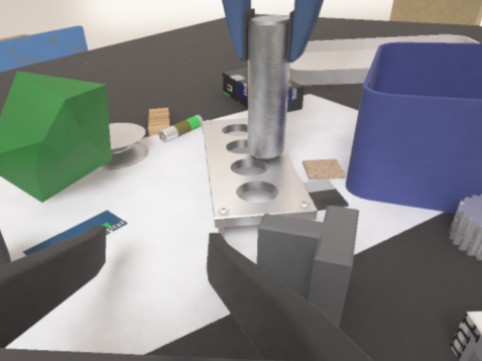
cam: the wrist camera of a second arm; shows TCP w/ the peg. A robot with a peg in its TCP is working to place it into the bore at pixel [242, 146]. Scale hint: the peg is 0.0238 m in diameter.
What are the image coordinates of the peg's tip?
(265, 151)
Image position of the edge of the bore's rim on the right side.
(260, 146)
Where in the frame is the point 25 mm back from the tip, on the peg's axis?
(267, 114)
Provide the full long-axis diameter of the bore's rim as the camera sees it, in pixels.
35
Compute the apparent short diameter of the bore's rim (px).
14
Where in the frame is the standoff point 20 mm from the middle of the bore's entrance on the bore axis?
(242, 118)
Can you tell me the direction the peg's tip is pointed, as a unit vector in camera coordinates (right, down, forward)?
[0.06, 0.80, 0.60]
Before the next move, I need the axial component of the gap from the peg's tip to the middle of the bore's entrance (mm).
1.5
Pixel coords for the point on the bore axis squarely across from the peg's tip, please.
(242, 144)
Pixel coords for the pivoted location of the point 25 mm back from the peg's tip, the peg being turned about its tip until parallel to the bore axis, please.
(267, 114)
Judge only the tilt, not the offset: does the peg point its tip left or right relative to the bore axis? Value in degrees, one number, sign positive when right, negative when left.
0
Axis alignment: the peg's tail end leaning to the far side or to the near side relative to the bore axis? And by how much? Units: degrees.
0°
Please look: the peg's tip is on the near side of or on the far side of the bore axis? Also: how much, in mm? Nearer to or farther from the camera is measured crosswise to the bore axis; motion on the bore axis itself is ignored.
12.2 mm to the near side
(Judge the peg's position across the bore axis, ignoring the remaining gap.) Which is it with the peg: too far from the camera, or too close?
Too close to the camera, 12.2 mm.
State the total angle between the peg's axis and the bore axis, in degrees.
0
